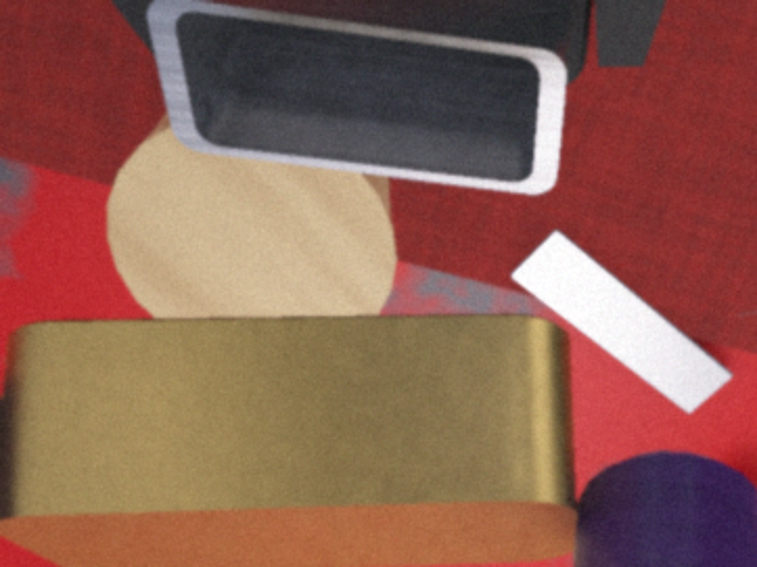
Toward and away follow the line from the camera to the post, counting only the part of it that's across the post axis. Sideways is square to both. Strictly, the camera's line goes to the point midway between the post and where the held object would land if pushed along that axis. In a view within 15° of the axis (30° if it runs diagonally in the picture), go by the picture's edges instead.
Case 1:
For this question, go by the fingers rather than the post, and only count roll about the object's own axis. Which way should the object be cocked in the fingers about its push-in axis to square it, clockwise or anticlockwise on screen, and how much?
clockwise, 6.2°
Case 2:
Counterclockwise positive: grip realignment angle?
-6.2°
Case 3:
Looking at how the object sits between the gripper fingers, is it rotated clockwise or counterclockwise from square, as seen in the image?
Counterclockwise
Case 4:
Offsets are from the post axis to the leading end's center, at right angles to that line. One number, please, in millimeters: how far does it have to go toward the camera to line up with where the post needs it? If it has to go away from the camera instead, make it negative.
+3 mm
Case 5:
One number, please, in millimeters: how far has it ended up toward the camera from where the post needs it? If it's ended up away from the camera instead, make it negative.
-3 mm
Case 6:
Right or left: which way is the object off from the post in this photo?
It's off to the right.
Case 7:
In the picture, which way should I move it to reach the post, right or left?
left
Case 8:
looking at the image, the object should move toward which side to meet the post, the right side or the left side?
the left side
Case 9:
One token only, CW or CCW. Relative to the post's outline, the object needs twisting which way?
CW
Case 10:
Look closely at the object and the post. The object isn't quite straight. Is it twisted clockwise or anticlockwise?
anticlockwise
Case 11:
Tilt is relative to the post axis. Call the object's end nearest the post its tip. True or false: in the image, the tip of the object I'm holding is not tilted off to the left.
False
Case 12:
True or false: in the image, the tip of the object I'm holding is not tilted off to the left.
False
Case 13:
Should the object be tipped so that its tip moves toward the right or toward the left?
Its tip should move toward the right.
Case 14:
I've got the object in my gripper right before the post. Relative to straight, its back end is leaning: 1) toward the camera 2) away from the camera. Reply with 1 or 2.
2
